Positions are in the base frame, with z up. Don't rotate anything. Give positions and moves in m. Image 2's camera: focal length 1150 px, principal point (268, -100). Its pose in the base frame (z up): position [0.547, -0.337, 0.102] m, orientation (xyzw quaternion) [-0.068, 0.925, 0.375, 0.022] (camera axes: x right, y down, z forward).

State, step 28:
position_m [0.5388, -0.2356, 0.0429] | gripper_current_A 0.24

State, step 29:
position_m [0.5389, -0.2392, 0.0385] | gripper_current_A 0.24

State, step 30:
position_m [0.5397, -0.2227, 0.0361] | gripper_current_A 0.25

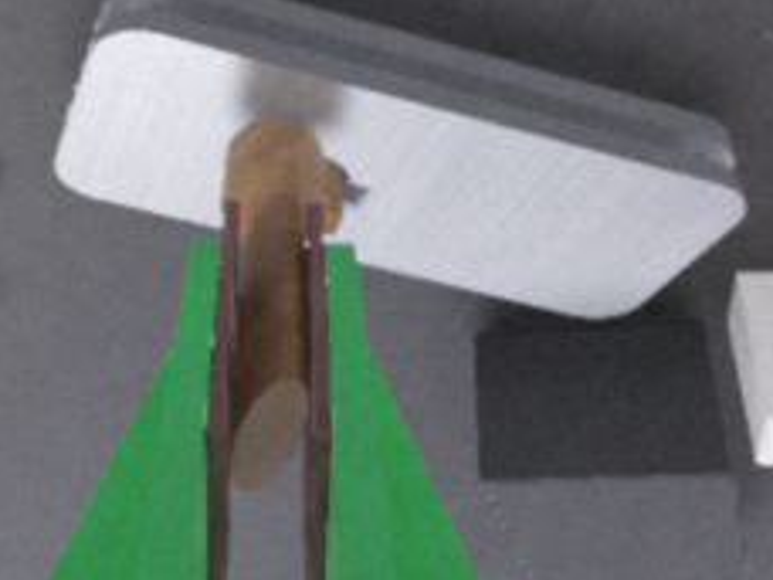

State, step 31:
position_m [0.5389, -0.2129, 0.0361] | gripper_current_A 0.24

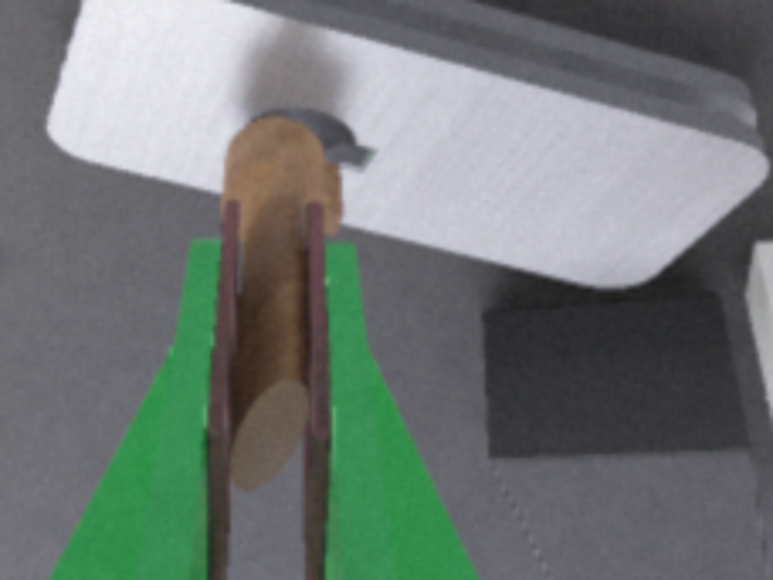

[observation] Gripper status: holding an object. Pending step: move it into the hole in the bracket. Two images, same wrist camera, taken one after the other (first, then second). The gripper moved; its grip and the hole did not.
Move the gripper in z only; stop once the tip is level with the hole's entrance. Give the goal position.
[0.5389, -0.2129, 0.0329]
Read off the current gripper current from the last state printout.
0.24 A
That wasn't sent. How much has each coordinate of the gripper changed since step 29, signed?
[0.0000, 0.0263, -0.0024]
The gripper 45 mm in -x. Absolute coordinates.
[0.4939, -0.2129, 0.0361]
